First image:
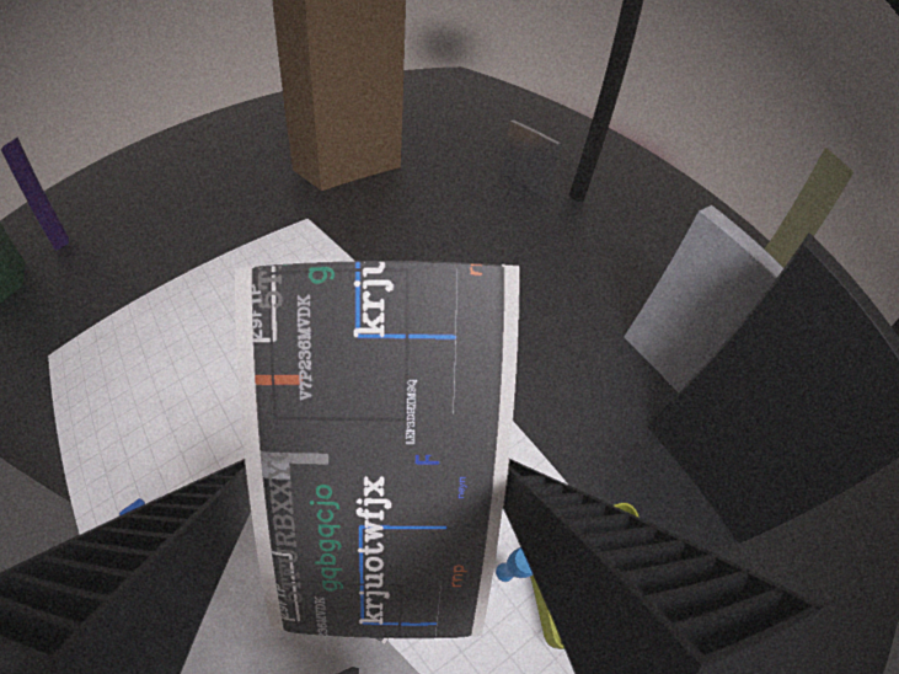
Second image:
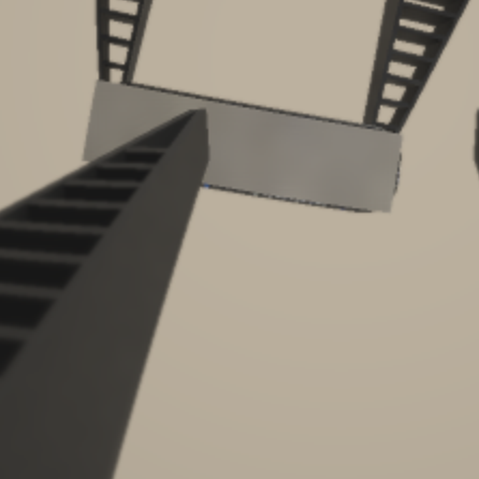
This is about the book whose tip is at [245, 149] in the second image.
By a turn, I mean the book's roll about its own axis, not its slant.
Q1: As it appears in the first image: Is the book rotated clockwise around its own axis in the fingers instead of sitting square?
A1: yes
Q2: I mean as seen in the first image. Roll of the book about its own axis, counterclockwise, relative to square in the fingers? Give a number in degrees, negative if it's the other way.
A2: -2
